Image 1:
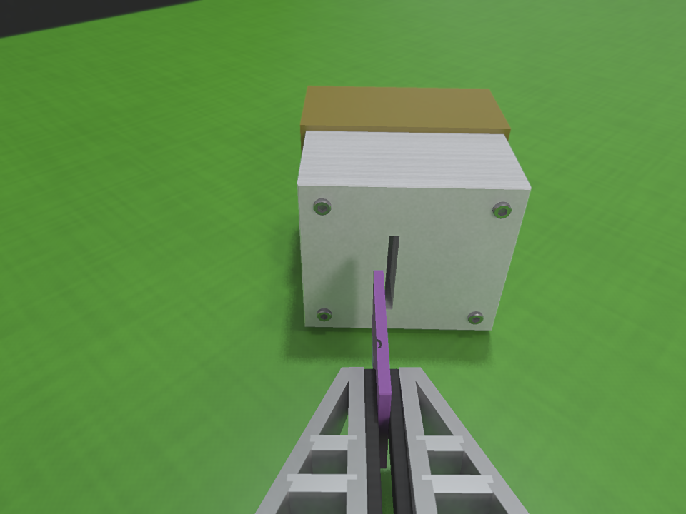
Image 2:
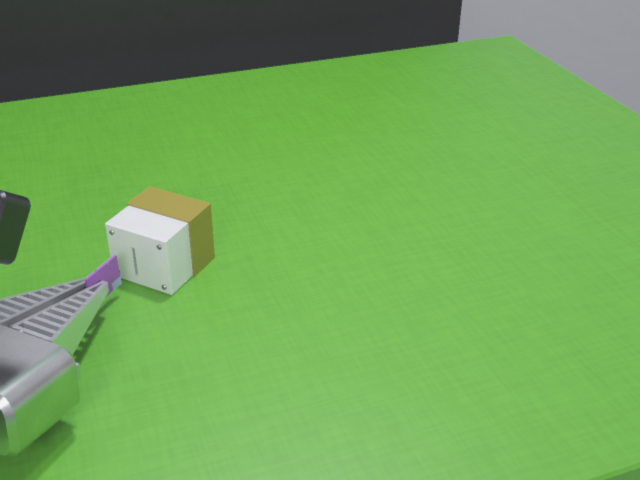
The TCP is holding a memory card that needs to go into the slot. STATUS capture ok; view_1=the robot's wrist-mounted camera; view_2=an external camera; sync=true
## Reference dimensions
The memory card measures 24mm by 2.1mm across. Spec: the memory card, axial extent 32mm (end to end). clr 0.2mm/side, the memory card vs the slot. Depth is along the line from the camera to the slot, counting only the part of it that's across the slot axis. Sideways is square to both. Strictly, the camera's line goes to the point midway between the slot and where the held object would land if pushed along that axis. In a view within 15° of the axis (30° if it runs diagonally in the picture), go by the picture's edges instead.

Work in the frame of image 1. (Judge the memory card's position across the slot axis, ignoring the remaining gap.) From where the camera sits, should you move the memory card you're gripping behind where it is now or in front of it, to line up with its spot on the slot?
Behind

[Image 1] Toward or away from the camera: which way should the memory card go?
Away from the camera

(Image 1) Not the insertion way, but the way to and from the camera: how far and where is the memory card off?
1.6 mm too close to the camera

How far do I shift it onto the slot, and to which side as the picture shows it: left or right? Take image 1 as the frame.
3.8 mm to the right

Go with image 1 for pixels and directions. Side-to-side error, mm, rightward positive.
-3.8 mm

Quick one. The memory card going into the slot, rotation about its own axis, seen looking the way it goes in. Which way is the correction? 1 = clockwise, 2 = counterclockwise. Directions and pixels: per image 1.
1
